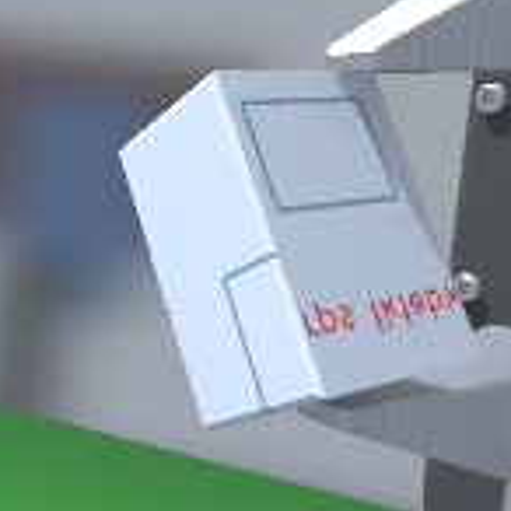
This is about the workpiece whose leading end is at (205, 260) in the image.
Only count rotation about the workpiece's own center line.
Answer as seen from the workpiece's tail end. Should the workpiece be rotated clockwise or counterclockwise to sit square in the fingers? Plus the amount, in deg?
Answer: Counterclockwise, 29.4 deg

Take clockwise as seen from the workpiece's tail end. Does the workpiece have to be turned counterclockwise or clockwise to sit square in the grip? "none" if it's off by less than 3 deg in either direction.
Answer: Counterclockwise
